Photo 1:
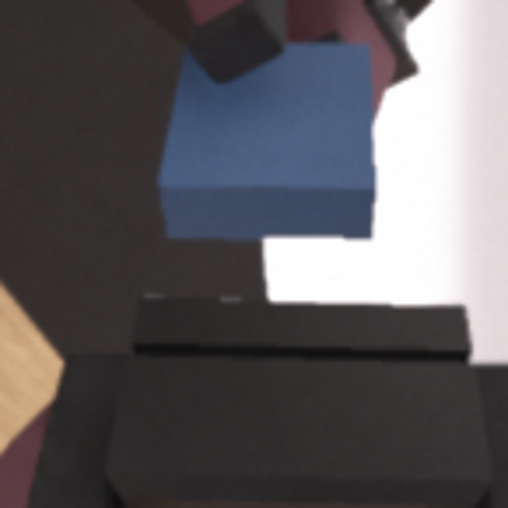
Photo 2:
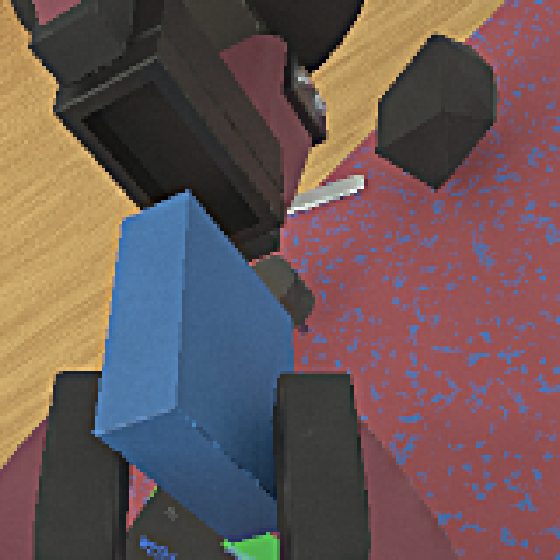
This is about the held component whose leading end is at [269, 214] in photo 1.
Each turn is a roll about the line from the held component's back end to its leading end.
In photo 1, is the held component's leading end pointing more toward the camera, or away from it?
toward

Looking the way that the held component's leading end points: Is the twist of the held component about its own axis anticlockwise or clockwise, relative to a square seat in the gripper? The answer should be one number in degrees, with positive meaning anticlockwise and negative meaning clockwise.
31

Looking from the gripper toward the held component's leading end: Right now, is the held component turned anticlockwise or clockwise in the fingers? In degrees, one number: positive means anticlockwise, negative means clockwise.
31

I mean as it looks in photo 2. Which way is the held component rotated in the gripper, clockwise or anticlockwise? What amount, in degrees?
31° anticlockwise
